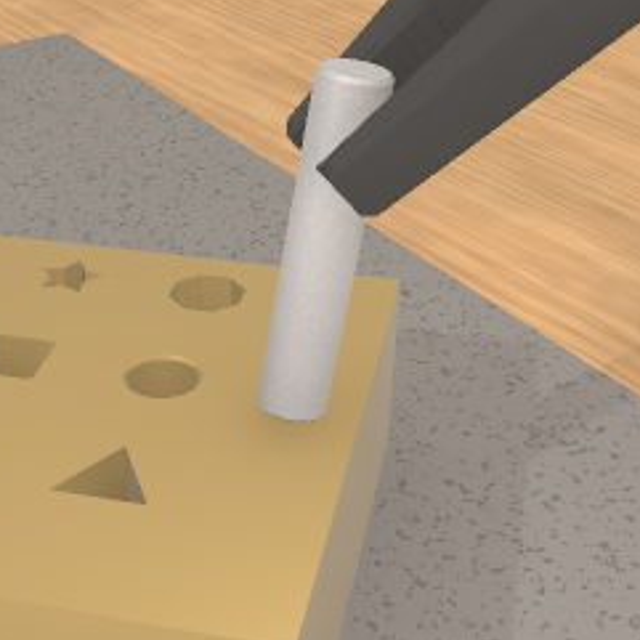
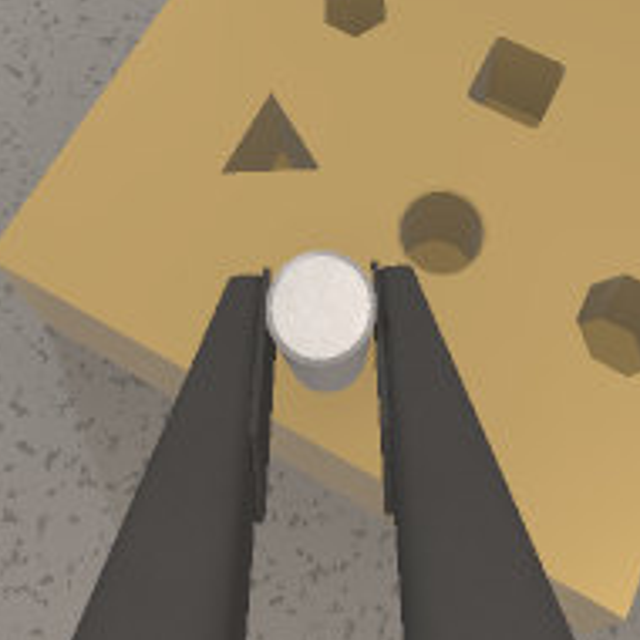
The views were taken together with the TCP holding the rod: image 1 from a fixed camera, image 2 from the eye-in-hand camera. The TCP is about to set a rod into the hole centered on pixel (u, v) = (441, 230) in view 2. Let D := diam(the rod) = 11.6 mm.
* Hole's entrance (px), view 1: (162, 376)
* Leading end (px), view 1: (291, 406)
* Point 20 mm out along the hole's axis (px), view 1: (159, 276)
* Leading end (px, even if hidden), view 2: (327, 350)
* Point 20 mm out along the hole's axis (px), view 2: (447, 185)
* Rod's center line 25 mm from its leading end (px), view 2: (325, 335)
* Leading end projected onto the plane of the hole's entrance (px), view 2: (327, 353)
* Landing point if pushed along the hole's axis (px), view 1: (291, 415)
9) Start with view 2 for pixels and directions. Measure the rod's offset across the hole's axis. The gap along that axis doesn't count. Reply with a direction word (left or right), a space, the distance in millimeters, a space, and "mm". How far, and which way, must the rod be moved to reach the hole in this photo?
right 17.3 mm
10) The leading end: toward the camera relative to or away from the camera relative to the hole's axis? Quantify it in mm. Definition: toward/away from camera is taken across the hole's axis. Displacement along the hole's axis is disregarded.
Toward, 18.7 mm
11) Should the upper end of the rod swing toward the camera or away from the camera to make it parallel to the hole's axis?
Away
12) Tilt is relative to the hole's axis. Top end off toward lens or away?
toward
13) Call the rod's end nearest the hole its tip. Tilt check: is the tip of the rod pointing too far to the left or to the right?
left
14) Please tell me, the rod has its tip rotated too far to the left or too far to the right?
Too far to the left.
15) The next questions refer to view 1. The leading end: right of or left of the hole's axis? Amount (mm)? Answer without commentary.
Right, 22.1 mm
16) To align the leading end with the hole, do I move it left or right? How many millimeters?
Left, 22.1 mm
